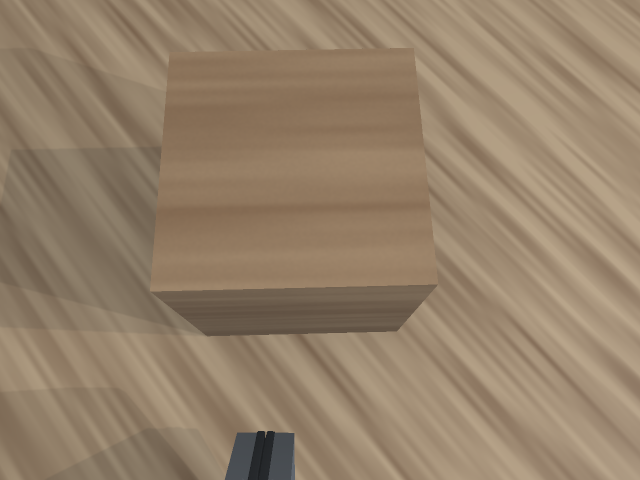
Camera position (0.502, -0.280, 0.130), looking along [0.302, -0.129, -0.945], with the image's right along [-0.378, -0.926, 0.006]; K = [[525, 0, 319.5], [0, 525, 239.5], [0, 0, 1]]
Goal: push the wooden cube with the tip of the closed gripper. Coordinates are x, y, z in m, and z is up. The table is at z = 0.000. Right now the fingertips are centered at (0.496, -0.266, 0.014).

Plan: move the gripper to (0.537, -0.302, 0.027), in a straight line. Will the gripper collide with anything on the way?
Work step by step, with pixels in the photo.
Path of the gripper's tip: (267, 479) to (352, 216)
Height above the table: 0.014 m to 0.027 m
After 0.025 m, a finger hits the wooden cube at (298, 310).
Answer: Yes
